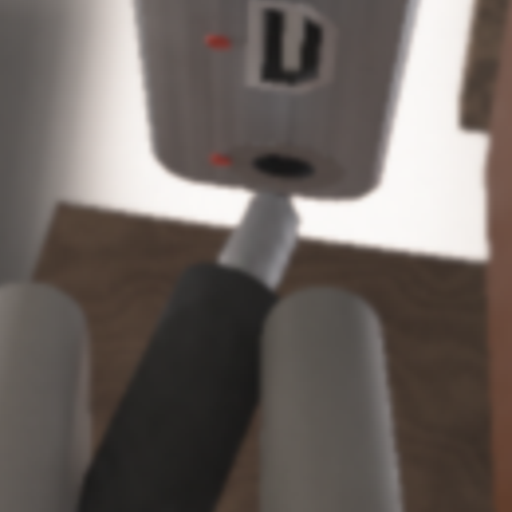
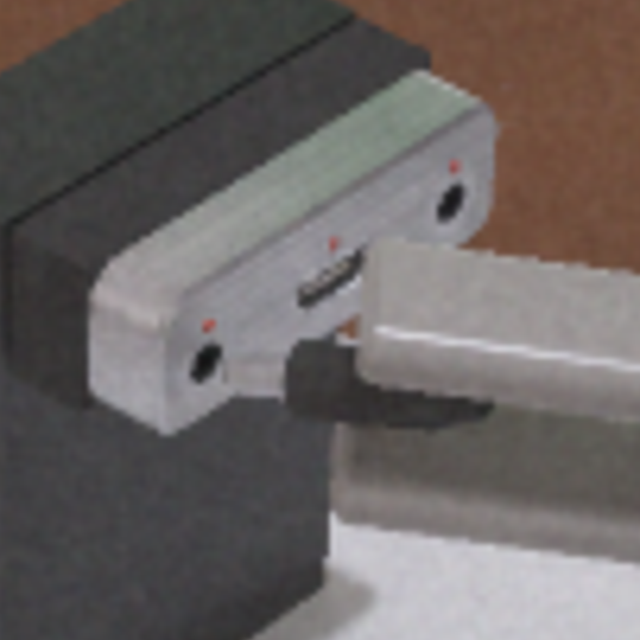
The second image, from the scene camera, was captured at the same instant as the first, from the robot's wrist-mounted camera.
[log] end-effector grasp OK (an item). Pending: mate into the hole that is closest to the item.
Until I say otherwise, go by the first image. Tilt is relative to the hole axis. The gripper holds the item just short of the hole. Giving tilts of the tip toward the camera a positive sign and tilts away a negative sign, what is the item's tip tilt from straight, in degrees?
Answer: -15°

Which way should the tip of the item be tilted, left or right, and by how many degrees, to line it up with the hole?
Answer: Left, 14 degrees

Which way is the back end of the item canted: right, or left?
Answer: It's canted left.

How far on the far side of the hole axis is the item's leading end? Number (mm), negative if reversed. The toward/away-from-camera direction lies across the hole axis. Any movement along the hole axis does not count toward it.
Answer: 0.0
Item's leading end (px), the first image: (278,205)
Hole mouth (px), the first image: (283,166)
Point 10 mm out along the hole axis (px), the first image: (270,271)
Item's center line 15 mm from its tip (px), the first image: (217,340)
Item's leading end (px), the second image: (228,373)
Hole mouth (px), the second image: (206,362)
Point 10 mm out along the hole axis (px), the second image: (262,392)
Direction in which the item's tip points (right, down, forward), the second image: [-0.91, -0.09, 0.40]
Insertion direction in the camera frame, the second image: [-0.79, -0.43, 0.45]
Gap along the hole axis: 3.8 mm
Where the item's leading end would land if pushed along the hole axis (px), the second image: (206,361)
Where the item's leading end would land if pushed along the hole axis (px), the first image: (282,166)
